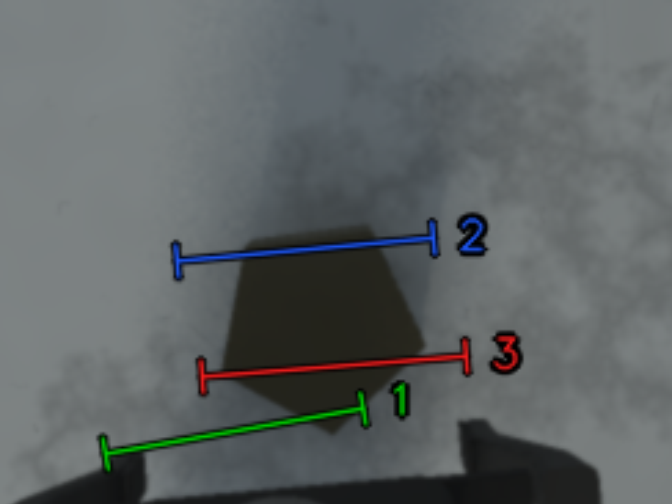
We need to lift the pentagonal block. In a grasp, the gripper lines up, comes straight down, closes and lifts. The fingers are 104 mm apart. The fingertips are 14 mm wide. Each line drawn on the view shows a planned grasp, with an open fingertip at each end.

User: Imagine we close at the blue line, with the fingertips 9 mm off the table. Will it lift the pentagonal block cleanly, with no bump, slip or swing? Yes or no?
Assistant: Yes
